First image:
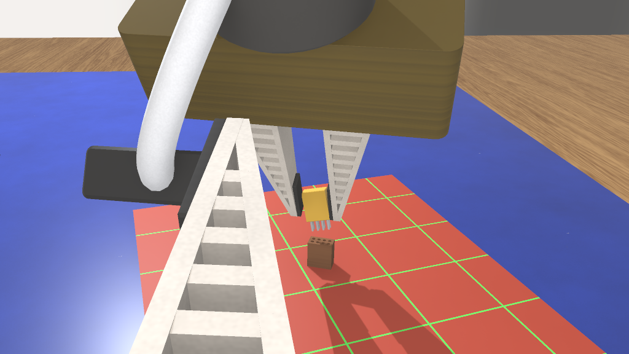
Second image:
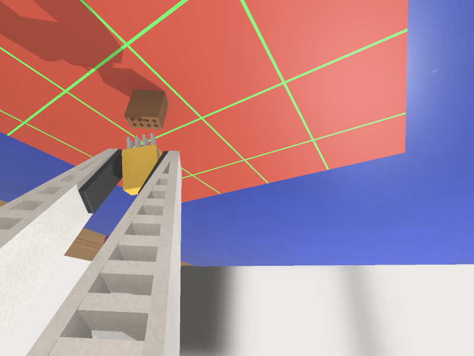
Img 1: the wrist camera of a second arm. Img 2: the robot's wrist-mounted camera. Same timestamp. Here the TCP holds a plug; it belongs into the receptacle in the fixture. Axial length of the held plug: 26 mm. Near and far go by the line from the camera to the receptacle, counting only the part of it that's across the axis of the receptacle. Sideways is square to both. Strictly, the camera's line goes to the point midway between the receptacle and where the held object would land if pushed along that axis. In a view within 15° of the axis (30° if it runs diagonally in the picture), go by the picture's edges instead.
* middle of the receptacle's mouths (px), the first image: (321, 241)
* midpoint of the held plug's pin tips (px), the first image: (321, 229)
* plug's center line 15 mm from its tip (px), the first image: (317, 206)
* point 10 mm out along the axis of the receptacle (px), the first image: (321, 227)
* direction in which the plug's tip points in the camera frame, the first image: [0.18, 0.96, 0.22]
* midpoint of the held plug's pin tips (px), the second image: (141, 137)
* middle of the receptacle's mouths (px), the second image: (143, 122)
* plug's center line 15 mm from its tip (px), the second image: (143, 166)
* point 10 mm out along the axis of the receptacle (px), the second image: (138, 139)
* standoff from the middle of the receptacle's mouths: 8.0 mm
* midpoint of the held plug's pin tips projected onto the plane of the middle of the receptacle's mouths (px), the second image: (145, 124)
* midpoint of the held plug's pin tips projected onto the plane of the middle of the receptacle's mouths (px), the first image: (321, 240)

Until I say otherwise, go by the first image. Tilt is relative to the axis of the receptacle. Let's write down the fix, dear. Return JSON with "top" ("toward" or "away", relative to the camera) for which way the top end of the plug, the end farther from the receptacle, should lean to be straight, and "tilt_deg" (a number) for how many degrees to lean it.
{"top": "toward", "tilt_deg": 11}

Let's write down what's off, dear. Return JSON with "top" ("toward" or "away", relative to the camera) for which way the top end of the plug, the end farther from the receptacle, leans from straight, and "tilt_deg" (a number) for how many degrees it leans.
{"top": "away", "tilt_deg": 11}

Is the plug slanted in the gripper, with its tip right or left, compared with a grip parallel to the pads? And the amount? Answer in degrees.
13° right

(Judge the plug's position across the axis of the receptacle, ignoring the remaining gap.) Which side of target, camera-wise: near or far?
Far.

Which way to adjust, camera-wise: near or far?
Near.

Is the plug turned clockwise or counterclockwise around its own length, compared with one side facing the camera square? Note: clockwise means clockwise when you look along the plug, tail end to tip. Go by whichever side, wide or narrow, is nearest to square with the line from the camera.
clockwise

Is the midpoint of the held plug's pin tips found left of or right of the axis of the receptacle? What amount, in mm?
0.1 mm left

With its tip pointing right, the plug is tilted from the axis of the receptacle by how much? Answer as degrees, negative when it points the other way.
12

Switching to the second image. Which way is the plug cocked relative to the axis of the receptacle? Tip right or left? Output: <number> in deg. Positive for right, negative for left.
-16

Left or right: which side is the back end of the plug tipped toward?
Right
